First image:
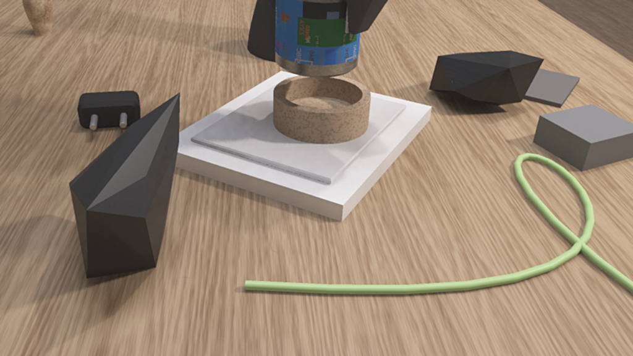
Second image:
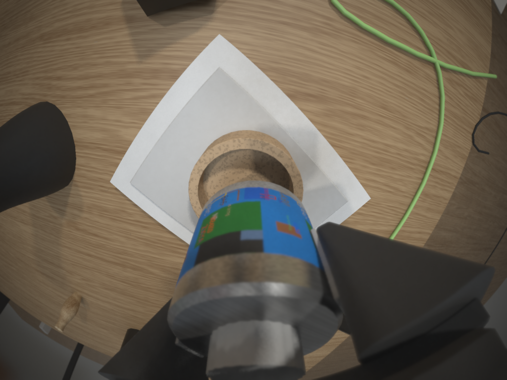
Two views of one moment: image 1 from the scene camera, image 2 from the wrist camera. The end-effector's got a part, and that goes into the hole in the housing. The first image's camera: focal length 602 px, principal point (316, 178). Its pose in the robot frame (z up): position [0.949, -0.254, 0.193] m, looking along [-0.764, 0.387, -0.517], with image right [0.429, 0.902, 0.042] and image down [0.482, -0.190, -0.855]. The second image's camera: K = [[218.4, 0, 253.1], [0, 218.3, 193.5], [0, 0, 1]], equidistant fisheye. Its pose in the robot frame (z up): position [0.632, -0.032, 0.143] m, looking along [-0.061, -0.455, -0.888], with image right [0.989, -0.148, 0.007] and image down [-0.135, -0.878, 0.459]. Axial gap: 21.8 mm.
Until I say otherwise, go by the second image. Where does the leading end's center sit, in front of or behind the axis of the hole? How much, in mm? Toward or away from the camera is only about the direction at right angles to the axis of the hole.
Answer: behind, 6 mm
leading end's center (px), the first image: (316, 63)
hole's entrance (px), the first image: (322, 91)
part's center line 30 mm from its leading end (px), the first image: (318, 16)
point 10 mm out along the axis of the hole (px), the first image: (322, 77)
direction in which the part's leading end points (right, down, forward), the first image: [-0.04, 0.86, 0.52]
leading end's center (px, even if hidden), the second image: (253, 228)
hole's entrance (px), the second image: (245, 195)
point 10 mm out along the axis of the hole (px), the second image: (245, 205)
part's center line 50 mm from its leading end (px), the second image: (255, 322)
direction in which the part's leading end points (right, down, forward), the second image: [-0.01, -0.46, 0.89]
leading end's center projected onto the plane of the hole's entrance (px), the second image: (253, 205)
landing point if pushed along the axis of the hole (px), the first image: (315, 95)

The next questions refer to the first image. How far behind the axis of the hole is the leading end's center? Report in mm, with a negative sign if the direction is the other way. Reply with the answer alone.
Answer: -6

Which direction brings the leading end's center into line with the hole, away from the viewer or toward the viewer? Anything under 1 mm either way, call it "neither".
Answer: away
